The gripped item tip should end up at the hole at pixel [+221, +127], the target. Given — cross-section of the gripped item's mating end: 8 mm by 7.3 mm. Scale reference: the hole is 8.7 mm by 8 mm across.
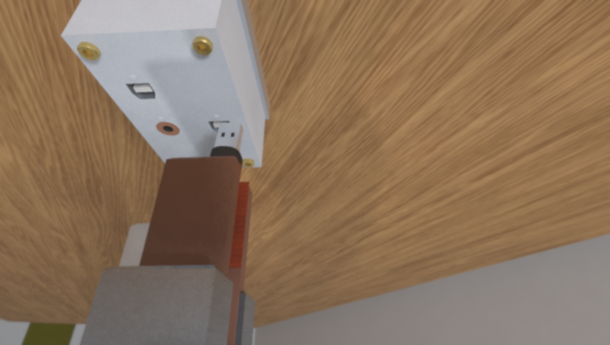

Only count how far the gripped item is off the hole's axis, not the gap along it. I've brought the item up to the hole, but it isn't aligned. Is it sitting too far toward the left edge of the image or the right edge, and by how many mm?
The right edge, 4.6 mm

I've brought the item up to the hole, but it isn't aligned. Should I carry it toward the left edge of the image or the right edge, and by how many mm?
The left edge, 4.6 mm

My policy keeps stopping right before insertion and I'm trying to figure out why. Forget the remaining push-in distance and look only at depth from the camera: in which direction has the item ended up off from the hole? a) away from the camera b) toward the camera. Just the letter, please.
b

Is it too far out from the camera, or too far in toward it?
Too far in toward the camera, 13.1 mm.
